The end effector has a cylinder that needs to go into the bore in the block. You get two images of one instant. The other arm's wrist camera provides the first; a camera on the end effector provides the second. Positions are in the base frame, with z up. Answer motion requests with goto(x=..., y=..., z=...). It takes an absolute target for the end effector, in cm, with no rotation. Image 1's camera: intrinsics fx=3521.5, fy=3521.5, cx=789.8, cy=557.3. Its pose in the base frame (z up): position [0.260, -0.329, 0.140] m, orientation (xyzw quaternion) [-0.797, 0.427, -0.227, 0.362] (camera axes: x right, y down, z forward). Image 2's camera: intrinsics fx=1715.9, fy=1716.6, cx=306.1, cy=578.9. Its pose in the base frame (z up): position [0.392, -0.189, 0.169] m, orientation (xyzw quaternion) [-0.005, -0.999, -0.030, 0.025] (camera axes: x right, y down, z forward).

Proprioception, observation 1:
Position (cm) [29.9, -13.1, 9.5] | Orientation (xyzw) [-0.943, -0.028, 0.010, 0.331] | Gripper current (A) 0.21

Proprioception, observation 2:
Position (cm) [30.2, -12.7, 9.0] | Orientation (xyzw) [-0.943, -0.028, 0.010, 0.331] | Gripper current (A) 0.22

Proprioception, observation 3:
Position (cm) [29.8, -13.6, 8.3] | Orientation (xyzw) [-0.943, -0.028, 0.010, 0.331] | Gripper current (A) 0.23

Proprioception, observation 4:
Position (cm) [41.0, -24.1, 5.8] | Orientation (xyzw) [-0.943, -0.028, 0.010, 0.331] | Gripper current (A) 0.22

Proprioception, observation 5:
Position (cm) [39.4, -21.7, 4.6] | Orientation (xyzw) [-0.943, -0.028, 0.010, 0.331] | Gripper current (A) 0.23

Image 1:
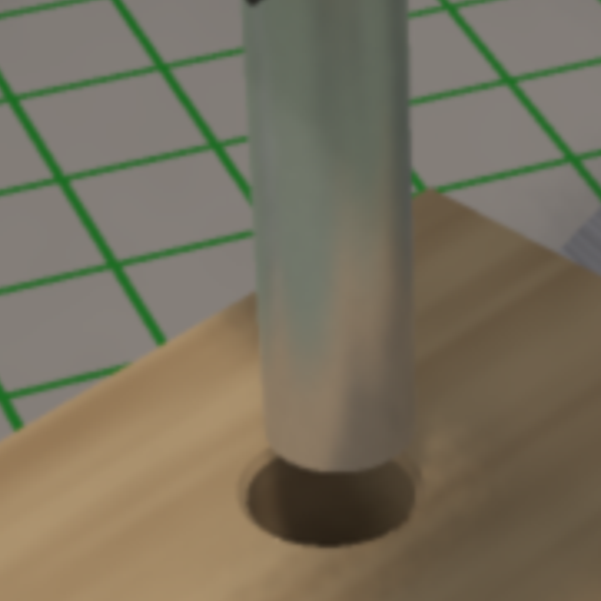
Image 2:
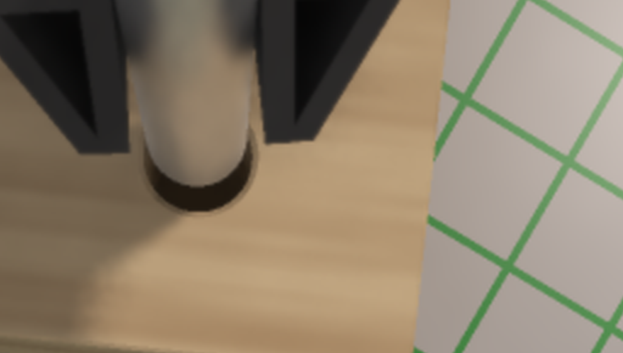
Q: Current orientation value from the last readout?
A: [-0.943, -0.028, 0.010, 0.331]
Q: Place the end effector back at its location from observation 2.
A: goto(x=30.2, y=-12.7, z=9.0)
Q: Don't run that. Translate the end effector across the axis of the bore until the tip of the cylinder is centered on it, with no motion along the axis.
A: goto(x=39.4, y=-21.6, z=4.6)
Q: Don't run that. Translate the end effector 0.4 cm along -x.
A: goto(x=39.0, y=-21.7, z=4.6)
